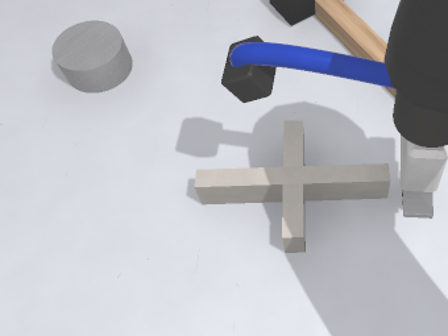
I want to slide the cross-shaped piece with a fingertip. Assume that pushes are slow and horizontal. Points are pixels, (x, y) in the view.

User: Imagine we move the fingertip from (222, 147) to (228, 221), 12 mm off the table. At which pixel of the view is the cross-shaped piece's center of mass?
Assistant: (294, 184)

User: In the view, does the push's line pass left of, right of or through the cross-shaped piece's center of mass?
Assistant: Left of it

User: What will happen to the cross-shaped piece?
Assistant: It slides, and turns counterclockwise by about 35° (seen from above).
